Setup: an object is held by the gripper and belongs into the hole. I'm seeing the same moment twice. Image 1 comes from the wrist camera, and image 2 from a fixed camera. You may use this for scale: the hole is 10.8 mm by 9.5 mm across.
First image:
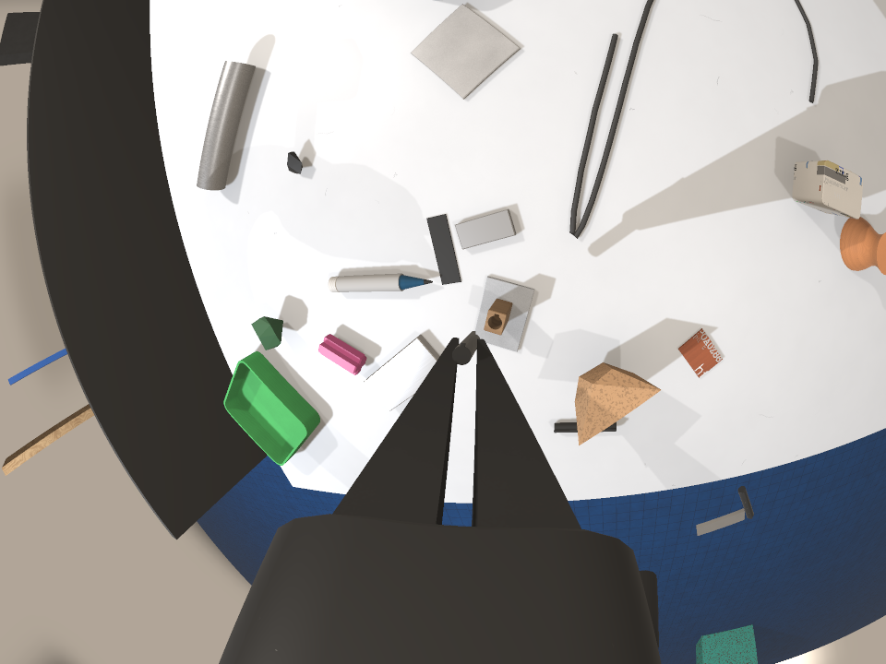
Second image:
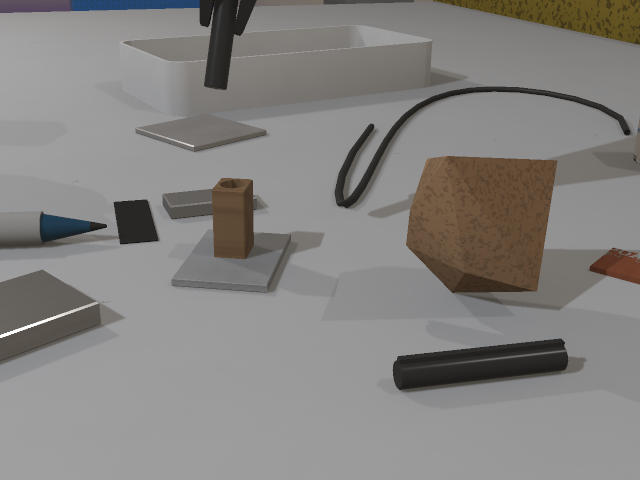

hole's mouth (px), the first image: [494, 322]
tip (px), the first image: [473, 340]
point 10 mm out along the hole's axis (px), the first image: [491, 328]
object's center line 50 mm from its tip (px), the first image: [461, 355]
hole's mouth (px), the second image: [232, 184]
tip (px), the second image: [215, 88]
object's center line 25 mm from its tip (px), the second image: [224, 17]
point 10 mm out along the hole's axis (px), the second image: [231, 158]
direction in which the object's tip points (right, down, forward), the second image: [-0.14, 0.99, 0.09]
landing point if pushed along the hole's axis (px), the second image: [218, 183]
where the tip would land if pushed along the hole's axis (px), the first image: [486, 319]
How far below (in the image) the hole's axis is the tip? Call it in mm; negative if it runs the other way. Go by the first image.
-1
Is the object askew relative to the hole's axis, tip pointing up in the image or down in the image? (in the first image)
down
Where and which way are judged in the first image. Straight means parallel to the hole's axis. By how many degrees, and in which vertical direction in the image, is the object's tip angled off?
16° down
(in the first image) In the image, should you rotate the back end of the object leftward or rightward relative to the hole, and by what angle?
Leftward, 8°
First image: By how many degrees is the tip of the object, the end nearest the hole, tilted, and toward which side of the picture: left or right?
8° to the left
